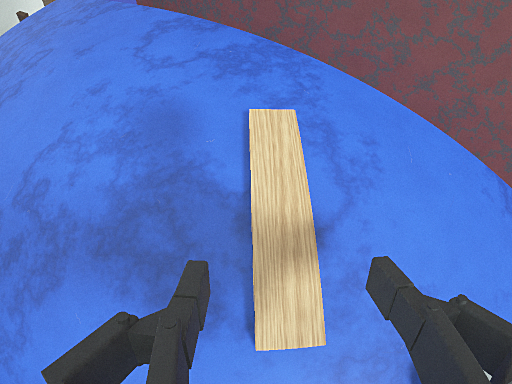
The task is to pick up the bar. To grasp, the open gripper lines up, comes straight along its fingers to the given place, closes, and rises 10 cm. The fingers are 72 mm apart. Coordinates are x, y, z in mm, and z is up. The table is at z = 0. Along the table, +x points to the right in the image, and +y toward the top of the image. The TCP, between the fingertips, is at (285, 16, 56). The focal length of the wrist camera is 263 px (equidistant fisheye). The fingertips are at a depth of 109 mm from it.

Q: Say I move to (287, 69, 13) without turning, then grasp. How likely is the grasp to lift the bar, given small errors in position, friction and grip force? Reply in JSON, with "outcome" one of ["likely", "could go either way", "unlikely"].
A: {"outcome": "likely"}
